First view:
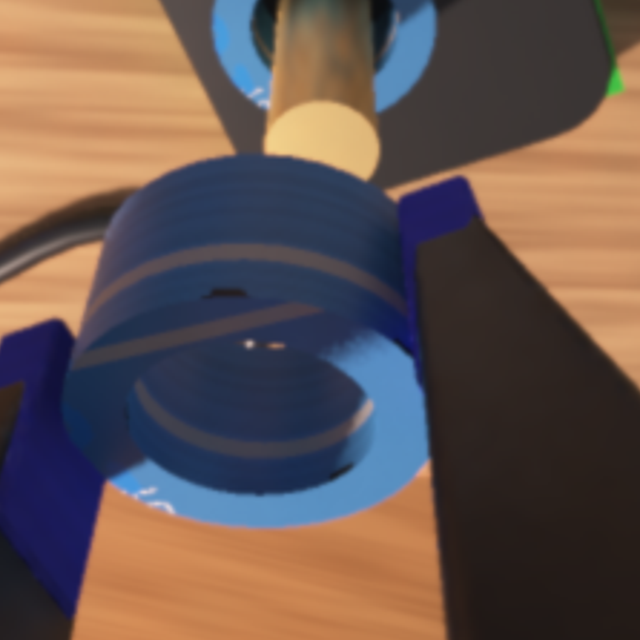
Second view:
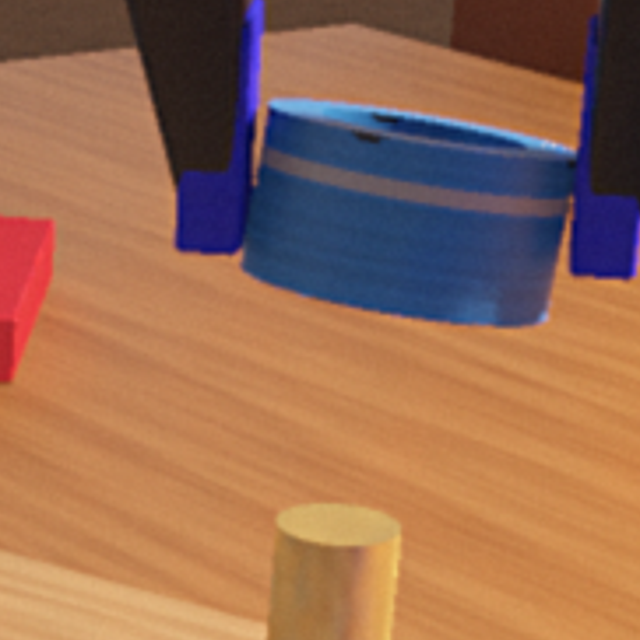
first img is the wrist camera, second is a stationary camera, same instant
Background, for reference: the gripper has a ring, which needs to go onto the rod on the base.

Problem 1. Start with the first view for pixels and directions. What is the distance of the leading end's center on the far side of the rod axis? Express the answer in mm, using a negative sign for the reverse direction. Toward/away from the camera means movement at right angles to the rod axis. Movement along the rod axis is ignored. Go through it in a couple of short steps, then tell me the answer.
The first view: leading end at (268, 275), rod at (321, 151)
The second view: leading end at (391, 293), rod at (338, 524)
Let g be the gap along the axis, d the offset away from the first view's camera, and s the offset to the right in the first view
s ≈ -4.9 mm
In the first view it looks 11.8 mm out along the axis: 0.53 g + 0.85 d + 0.03 s = 11.8
In the second view it looks 23.5 mm out along the axis: 0.94 g + 0.29 d + 0.15 s = 23.5
Solving: g = 26.6 mm, d = -2.5 mm
Answer: -2.5

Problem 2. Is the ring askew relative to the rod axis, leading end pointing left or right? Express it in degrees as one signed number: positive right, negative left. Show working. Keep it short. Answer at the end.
Leading end at (268, 275)
10 mm back along its center line: (258, 360)
If it were straight, that would be at (262, 348)
The difference has a component of 3.2 px left
At about 11.56 px/mm, that's 3.2 / 11.56 = 0.3 mm
Its back end leans asin(0.3 / 10) = 2° that way, so its leading end points right
Answer: 2

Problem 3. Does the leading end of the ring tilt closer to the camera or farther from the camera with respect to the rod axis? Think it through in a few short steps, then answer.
If it were straight, the ring would be seen about 38° from end-on
It's seen about 47° from end-on
Its back end leans 47 - 38 = 9° farther from the camera, so its leading end points closer to the camera
Answer: Closer

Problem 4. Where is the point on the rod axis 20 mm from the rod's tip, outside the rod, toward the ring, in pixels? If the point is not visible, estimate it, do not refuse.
(319, 257)

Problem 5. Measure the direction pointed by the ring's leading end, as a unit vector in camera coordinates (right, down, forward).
[0.00, -0.62, 0.79]

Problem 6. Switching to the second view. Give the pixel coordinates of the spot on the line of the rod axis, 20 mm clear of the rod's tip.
(355, 341)

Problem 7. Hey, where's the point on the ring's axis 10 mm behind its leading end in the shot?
(411, 194)

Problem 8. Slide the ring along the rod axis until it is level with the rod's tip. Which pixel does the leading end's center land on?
(367, 541)

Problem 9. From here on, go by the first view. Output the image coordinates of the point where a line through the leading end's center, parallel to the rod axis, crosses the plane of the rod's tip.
(280, 130)

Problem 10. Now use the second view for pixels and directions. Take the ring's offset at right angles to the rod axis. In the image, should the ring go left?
Yes

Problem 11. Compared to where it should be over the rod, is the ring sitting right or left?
right

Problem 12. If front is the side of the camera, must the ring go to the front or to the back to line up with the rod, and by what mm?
To the back, 4.5 mm.
